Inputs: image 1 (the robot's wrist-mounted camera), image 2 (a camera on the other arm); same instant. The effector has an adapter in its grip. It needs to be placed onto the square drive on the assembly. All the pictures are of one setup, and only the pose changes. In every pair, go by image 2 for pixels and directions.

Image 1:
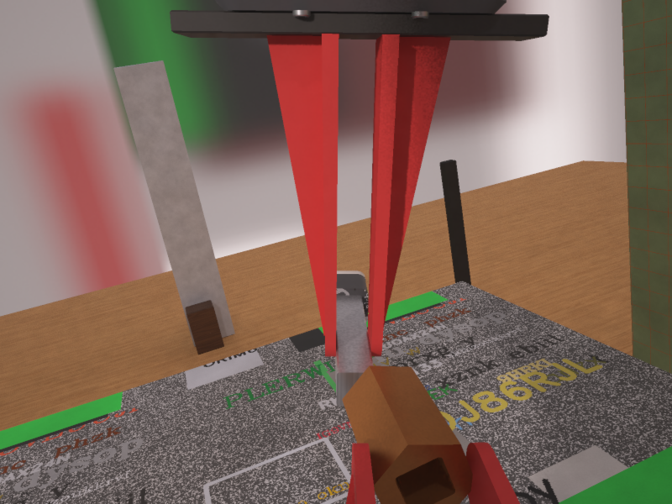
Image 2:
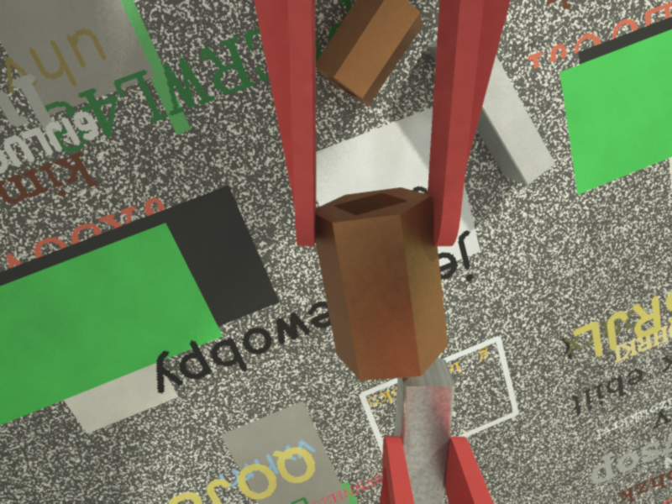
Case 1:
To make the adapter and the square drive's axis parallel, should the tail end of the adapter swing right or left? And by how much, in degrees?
10 degrees right

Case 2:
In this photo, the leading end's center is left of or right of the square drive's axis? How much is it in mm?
8.9 mm left

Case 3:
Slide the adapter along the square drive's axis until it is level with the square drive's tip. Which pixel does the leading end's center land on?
(390, 371)

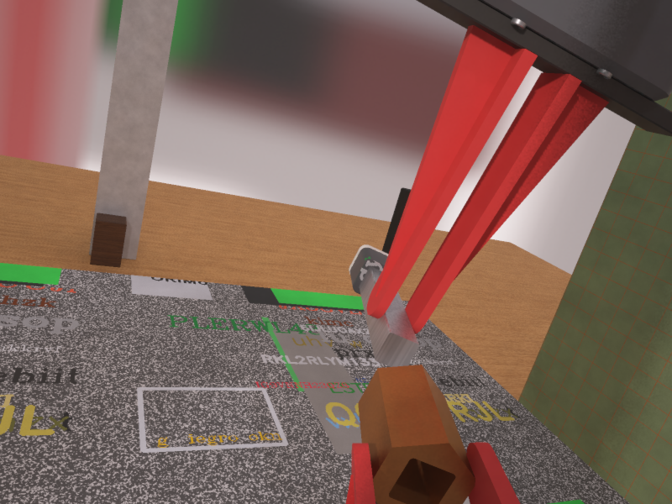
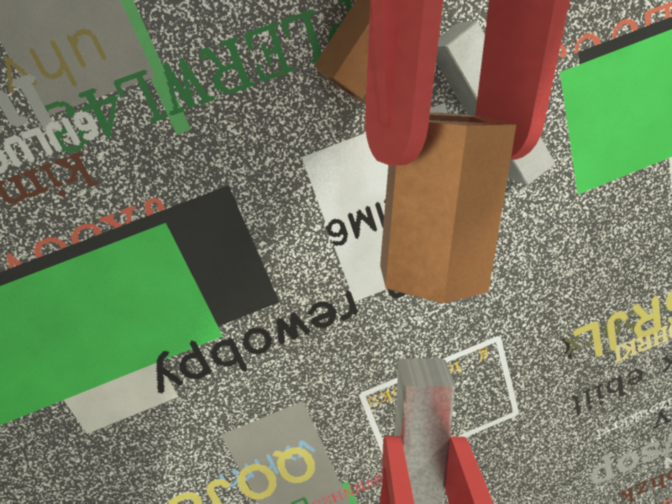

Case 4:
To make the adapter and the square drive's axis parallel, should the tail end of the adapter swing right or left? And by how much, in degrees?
2 degrees left

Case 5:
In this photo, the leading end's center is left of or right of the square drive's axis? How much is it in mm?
0.3 mm left

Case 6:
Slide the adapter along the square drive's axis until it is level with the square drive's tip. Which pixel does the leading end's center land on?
(425, 363)

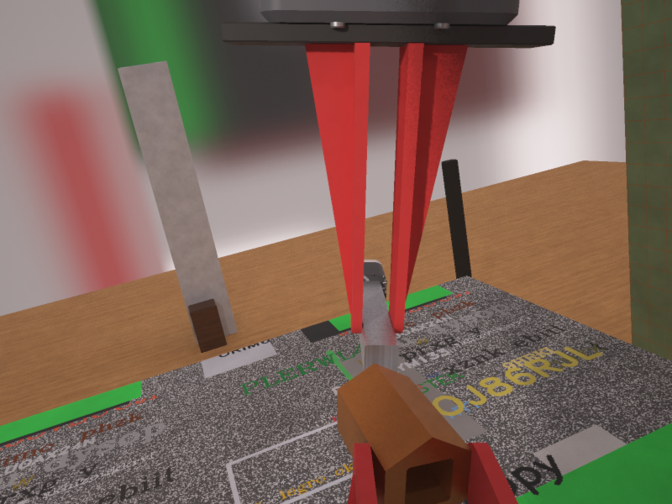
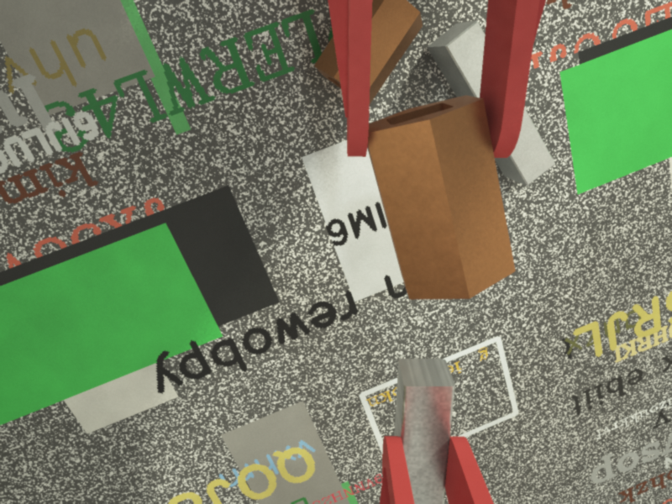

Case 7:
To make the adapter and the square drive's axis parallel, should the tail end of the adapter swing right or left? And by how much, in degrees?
16 degrees right

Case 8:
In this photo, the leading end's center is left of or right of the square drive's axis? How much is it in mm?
5.2 mm right

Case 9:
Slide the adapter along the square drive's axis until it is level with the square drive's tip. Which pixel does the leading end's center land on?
(446, 372)

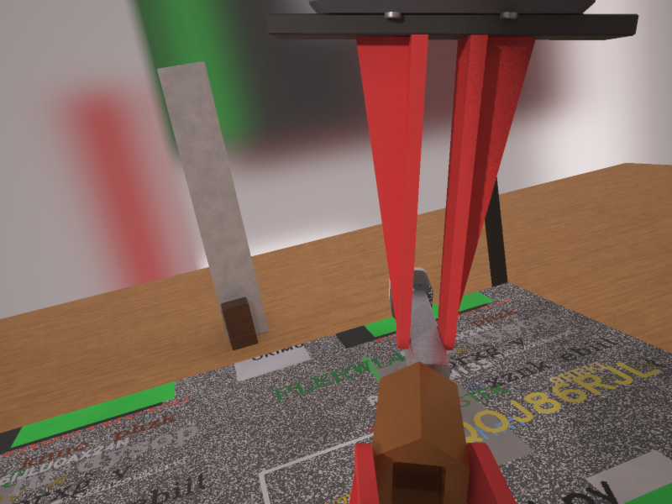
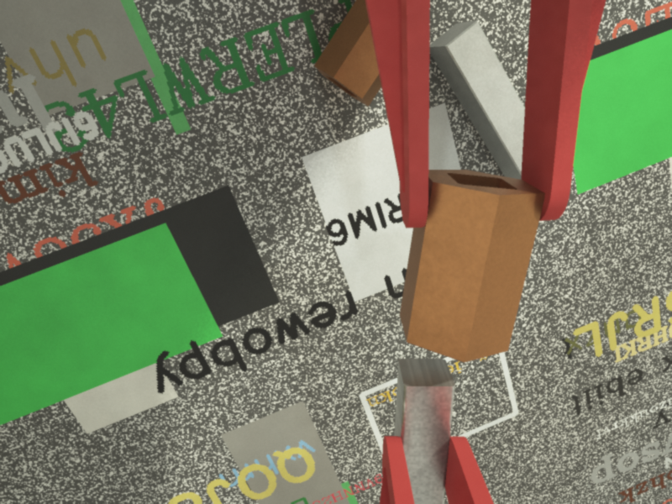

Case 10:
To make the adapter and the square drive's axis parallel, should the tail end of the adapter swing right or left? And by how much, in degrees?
5 degrees left

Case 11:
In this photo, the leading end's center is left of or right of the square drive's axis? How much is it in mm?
5.5 mm right

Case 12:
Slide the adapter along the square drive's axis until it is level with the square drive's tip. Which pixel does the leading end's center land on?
(447, 370)

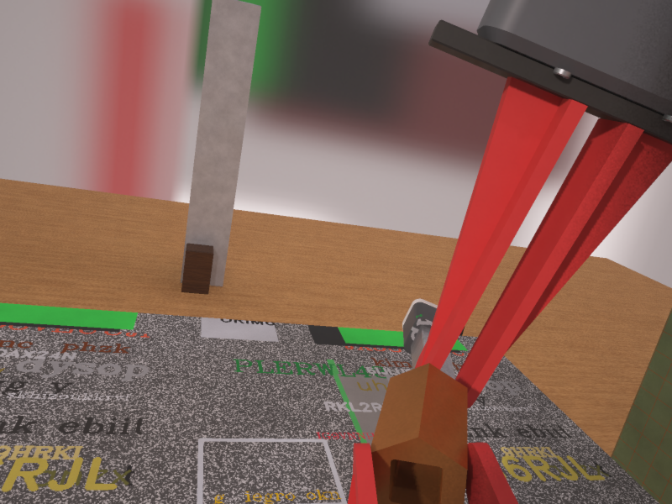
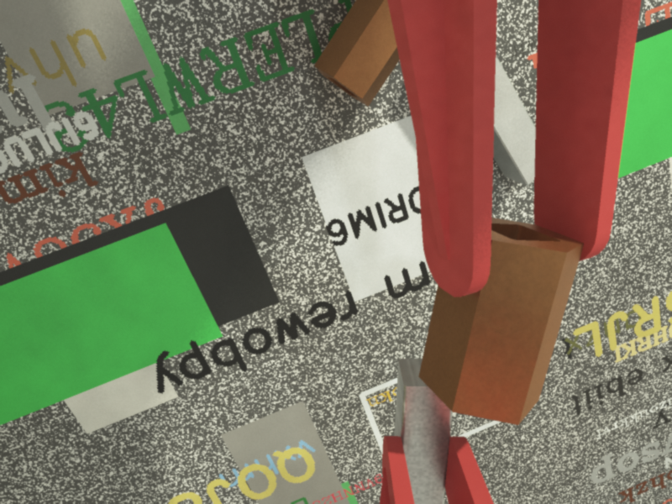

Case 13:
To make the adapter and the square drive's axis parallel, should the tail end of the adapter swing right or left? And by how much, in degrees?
7 degrees left

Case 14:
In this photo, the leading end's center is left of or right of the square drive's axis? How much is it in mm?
12.8 mm right

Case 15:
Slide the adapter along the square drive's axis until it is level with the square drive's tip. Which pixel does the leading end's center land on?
(477, 396)
